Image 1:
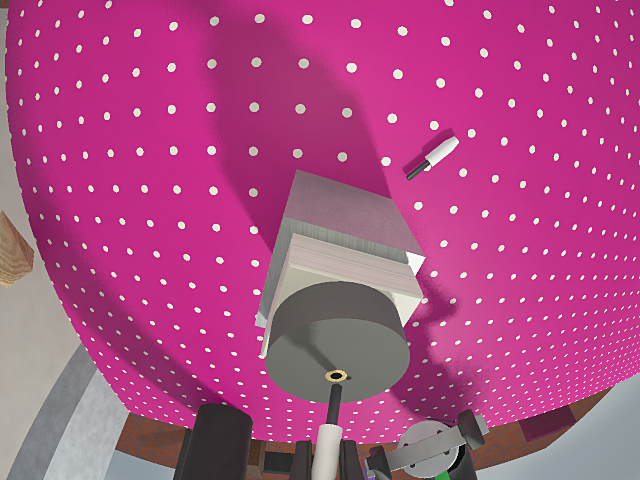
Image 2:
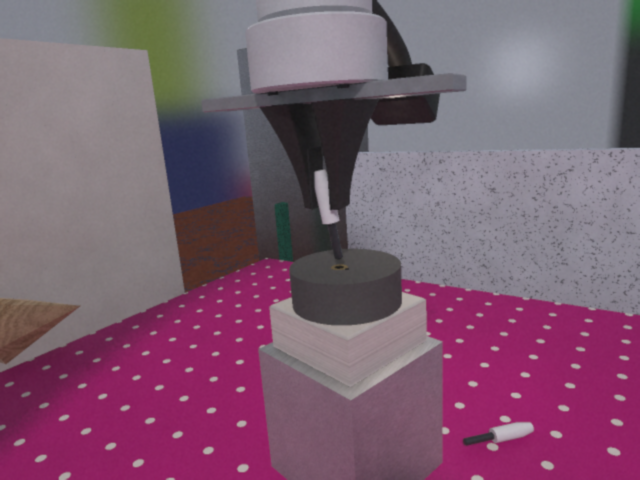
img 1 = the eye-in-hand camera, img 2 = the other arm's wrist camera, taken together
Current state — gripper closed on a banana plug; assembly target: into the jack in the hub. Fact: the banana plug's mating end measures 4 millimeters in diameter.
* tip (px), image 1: (337, 385)
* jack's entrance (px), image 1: (336, 375)
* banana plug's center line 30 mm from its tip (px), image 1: (325, 460)
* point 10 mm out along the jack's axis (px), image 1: (337, 398)
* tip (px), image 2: (339, 258)
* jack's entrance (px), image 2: (339, 267)
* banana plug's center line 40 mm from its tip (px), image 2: (320, 175)
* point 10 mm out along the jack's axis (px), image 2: (338, 247)
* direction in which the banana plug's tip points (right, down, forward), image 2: [0.21, 0.95, 0.21]
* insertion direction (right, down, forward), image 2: [0.07, 0.96, 0.26]
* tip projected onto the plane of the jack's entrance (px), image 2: (339, 267)
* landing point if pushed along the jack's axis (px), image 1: (336, 375)

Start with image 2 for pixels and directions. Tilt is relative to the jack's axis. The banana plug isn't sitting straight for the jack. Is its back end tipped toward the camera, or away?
Away

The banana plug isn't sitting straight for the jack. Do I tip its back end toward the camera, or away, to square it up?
Toward

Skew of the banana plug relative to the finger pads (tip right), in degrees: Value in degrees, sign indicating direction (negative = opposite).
8.5

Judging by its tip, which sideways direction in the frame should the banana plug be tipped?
Left

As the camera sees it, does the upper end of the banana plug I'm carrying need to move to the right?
Yes
